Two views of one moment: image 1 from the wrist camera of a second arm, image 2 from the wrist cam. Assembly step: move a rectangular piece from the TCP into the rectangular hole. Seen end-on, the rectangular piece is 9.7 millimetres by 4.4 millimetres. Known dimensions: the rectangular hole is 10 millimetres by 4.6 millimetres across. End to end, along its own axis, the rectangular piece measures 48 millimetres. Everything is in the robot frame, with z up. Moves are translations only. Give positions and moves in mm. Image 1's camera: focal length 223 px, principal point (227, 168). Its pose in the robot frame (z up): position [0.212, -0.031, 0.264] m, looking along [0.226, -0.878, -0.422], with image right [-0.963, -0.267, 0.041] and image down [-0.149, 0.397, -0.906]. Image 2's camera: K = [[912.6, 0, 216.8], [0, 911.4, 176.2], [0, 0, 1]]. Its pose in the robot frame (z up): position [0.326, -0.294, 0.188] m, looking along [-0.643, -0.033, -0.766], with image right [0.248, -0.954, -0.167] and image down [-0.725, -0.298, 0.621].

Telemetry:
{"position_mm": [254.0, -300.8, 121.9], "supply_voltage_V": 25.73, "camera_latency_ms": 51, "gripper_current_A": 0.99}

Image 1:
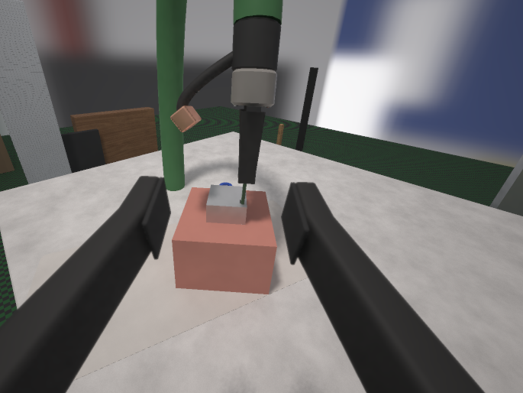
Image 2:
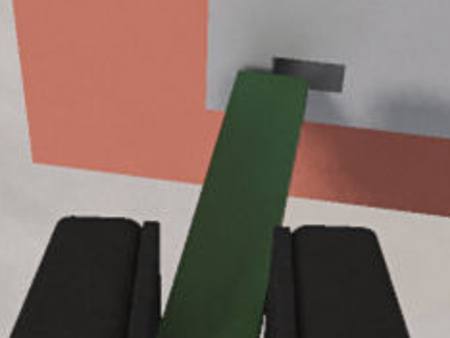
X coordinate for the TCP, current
254.0 mm
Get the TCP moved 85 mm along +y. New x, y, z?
[254.0, -215.8, 121.9]
